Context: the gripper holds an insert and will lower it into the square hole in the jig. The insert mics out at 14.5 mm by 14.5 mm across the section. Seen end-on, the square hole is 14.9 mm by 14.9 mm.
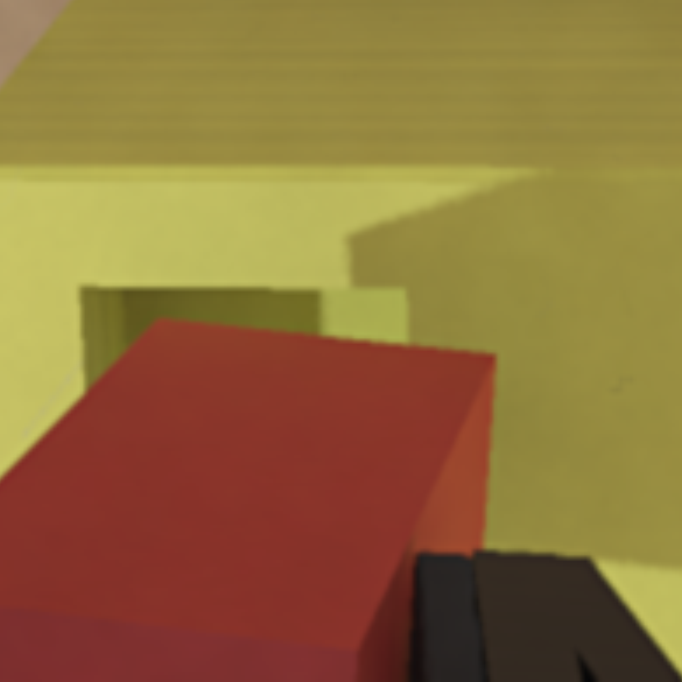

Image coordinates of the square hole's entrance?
(248, 446)
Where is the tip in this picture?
(315, 504)
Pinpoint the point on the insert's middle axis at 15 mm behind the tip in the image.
(262, 592)
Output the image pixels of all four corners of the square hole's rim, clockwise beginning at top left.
(78, 285), (406, 289), (418, 608), (94, 599)
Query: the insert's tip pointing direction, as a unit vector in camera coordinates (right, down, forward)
[0.20, 0.01, 0.98]
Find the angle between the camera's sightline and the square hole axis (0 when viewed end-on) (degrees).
22
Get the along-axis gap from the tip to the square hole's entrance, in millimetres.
8.7
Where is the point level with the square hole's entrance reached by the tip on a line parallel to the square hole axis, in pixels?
(339, 434)
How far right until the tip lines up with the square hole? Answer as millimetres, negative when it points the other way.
-3.6
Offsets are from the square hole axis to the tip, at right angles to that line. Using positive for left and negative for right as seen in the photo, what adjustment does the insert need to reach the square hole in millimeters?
+3.6 mm
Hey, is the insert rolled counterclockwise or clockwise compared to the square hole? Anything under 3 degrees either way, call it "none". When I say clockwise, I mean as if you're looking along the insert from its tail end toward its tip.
clockwise
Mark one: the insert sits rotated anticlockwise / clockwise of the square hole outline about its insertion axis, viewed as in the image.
clockwise
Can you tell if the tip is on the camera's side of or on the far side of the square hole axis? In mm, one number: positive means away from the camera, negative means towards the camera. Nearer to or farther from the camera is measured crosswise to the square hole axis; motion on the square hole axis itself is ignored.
-2.2
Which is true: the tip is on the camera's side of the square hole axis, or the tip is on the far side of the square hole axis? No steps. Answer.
camera's side
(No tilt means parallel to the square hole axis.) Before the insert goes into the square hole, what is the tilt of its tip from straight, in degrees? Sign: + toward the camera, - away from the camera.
-7°
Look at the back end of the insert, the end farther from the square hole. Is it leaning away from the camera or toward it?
Toward it
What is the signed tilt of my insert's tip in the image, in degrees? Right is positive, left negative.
3°
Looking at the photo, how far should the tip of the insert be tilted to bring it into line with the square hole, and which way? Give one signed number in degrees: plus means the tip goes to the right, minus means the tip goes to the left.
-3°
